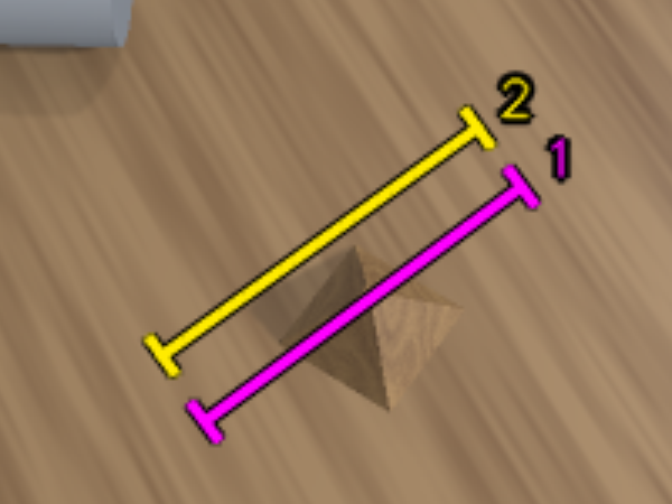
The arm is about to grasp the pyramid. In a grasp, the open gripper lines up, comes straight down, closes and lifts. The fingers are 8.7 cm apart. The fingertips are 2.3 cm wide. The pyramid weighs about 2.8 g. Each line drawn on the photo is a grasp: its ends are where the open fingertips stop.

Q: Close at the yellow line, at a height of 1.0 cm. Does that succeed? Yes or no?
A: No
